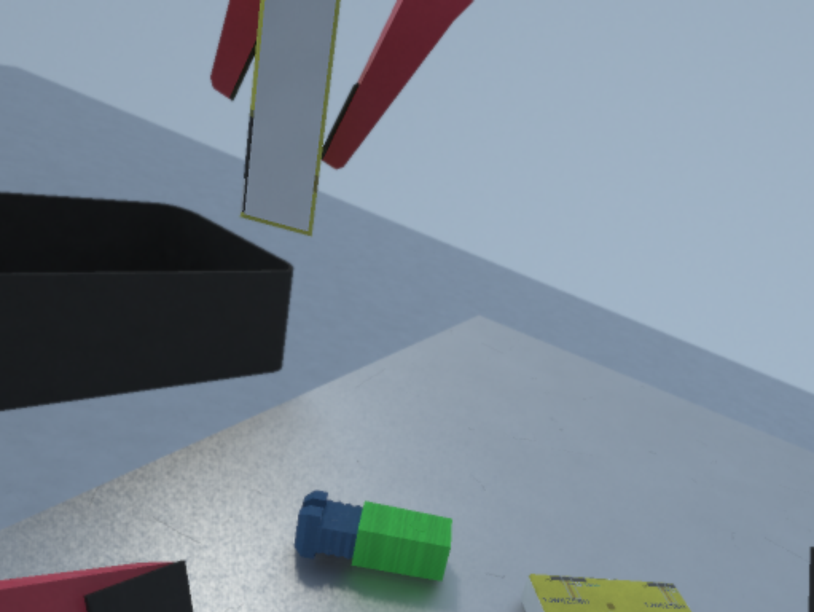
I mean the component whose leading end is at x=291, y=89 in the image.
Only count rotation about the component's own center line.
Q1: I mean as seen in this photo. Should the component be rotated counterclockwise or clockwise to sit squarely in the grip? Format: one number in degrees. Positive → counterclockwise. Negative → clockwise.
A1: -18
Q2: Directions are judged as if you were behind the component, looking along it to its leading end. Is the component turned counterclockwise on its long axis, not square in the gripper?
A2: no
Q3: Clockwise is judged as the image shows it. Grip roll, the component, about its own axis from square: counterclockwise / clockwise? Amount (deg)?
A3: counterclockwise, 18 degrees
